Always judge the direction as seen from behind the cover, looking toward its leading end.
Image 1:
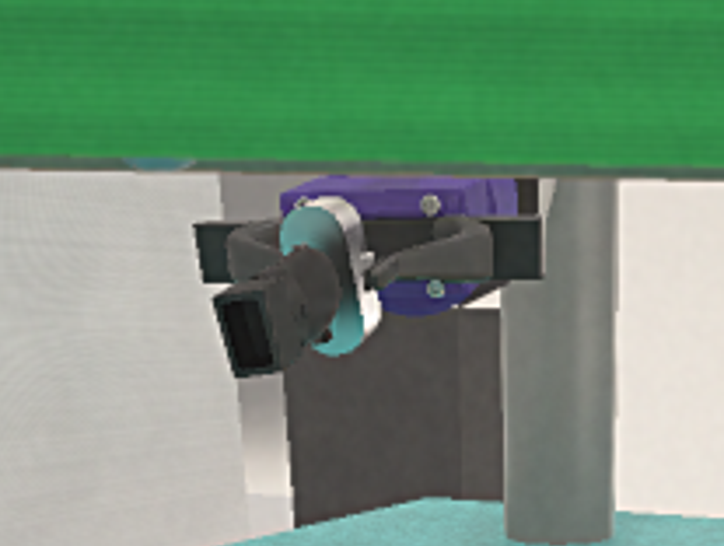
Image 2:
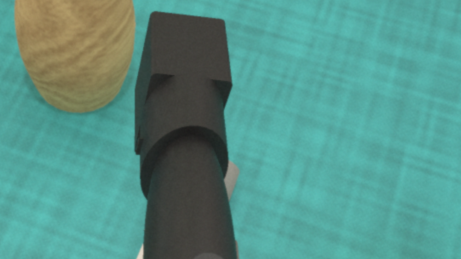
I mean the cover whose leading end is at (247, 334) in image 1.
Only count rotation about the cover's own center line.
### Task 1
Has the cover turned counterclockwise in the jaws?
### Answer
No
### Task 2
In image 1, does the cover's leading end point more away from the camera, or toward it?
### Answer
Toward
